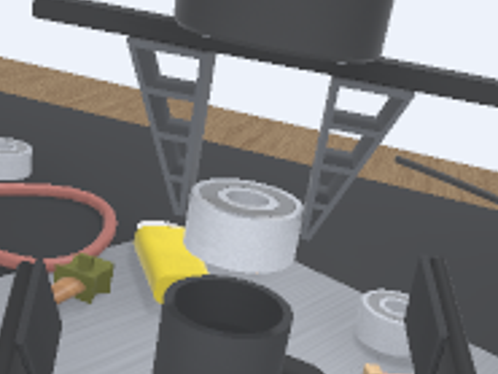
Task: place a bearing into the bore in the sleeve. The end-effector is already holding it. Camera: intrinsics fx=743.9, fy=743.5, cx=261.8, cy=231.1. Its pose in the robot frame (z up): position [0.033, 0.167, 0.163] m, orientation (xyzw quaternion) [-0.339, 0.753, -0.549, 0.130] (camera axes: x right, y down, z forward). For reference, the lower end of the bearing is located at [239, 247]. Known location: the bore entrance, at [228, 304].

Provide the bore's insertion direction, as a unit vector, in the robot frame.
[0.00, 0.00, -1.00]

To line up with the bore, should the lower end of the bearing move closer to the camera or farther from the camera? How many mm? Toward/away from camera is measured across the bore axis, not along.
0 mm

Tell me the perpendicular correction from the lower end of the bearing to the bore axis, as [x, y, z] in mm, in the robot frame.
[0.0, 0.0, 0.0]

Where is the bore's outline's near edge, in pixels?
[223, 331]

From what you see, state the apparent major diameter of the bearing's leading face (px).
112

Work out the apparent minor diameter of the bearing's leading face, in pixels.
44

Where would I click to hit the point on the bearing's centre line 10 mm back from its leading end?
[244, 217]

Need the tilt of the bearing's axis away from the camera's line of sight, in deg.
67

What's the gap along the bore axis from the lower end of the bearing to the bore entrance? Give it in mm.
20 mm

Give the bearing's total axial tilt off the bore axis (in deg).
0
